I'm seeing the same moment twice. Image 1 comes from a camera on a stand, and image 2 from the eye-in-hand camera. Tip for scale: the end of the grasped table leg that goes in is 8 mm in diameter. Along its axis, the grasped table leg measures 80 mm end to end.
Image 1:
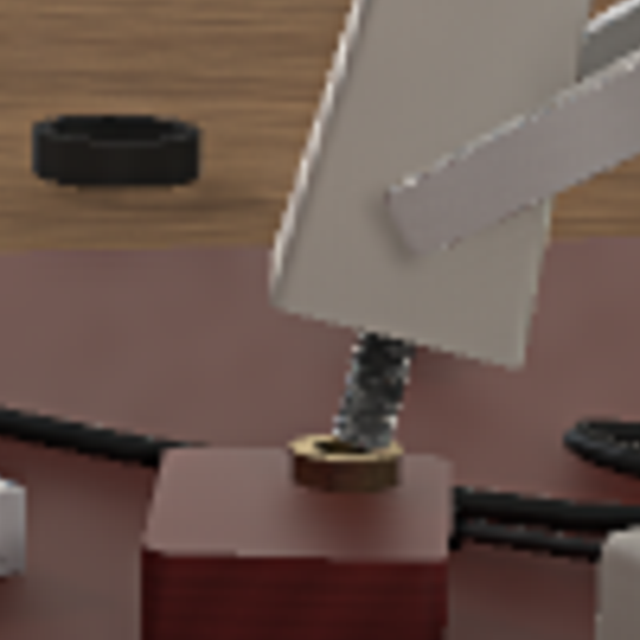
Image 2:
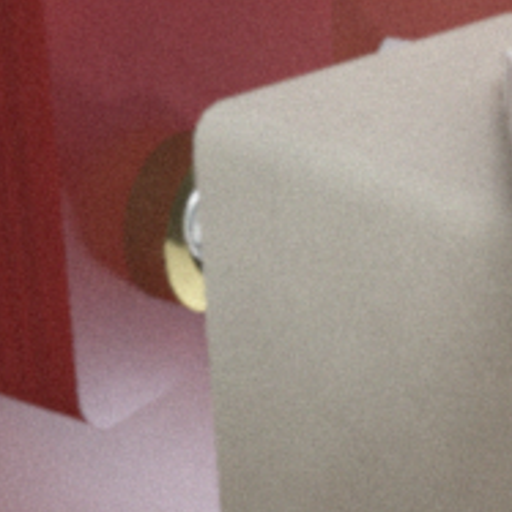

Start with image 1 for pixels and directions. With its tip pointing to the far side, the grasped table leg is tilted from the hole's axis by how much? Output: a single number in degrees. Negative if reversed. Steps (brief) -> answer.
If it were straight, the grasped table leg would be seen about 77° from end-on
It's seen about 76° from end-on
Its back end leans 77 - 76 = 1° to the near side, so its tip points to the far side
Final answer: 1
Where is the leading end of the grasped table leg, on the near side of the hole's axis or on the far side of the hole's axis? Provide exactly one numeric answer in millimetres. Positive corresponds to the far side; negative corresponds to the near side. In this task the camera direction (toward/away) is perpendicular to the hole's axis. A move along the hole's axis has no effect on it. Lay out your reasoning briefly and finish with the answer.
Image 1: tip at [361, 441], hole at [346, 447]
Image 2: tip at [218, 215], hole at [221, 225]
Let g be the gap along the axis, d the offset away from image 1's camera, and s the offset to the right in image 1
s ≈ 1.9 mm
In image 1 it looks 0.8 mm out along the axis: 0.97 g + 0.23 d = 0.8
In image 2 it looks -0.8 mm across the axis (down is positive): 0.89 d + 0.46 s = -0.8
Solving: g = 1.3 mm, d = -1.9 mm
Final answer: -1.9
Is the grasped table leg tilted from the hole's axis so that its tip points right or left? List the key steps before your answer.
Tip at [361, 441]
50 mm back along its center line: [458, 63]
If it were straight, that would be at [373, 51]
The difference has a component of 84.8 px right
At about 7.94 px/mm, that's 84.8 / 7.94 = 10.7 mm
Its back end leans asin(10.7 / 50) = 12° that way, so its tip points left
Final answer: Left
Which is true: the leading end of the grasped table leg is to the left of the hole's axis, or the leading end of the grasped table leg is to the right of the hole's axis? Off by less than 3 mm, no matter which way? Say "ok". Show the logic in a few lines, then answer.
Tip at [361, 441], hole at [346, 447]
Gap along the axis ≈ 1.3 mm
Pushed straight in, it lands at [360, 451]
Its miss has a component of 14.5 px right
Scale that way ≈ 7.68 px/mm
Offset = 14.5 / 7.68 = 1.9 mm
Final answer: ok
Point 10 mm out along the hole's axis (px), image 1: [348, 371]
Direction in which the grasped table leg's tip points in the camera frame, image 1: [-0.24, 0.89, 0.38]
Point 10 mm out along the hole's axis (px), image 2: [323, 249]
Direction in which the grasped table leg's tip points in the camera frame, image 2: [-0.74, -0.25, 0.62]
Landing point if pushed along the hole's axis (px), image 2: [206, 212]
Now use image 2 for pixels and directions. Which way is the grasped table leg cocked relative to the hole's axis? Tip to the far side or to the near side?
Far side
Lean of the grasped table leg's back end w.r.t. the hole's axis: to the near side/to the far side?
Near side
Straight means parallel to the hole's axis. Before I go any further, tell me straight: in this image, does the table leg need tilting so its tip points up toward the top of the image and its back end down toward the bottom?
No
